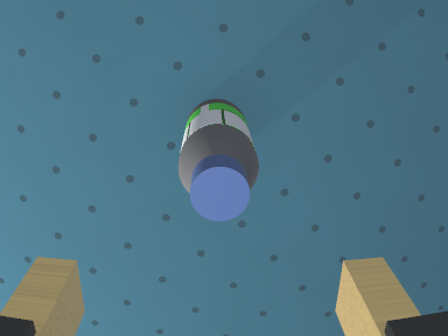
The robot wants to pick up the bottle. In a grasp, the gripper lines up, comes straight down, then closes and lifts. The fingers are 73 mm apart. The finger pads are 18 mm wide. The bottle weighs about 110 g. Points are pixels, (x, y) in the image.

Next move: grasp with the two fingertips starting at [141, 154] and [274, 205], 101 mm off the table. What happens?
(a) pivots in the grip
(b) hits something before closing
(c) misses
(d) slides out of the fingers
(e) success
e
